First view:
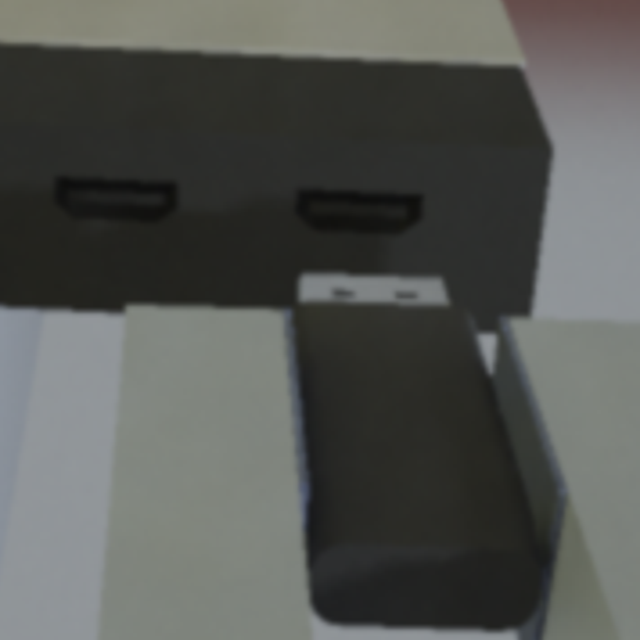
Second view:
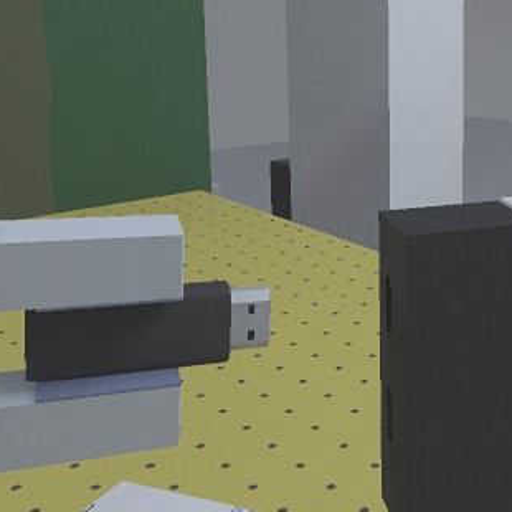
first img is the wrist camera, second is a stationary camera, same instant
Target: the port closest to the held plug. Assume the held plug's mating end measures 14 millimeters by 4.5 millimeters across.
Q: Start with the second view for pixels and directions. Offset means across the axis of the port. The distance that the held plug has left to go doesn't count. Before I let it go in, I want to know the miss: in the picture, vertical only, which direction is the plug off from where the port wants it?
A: Up

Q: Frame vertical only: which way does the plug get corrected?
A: Toward the bottom

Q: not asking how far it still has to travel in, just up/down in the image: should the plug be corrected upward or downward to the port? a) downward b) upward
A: a

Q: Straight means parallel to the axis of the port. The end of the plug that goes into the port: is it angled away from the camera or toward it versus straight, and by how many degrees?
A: Away from the camera, 2°

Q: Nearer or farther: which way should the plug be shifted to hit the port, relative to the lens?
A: Nearer

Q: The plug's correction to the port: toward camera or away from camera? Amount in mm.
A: Toward camera, 2.0 mm.

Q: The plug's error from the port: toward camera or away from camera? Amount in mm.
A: Away from camera, 2.0 mm.

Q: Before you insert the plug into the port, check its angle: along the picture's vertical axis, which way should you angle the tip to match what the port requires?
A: Up

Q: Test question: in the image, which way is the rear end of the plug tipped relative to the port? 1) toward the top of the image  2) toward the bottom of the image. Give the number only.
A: 1

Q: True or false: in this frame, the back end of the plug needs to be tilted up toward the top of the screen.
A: False
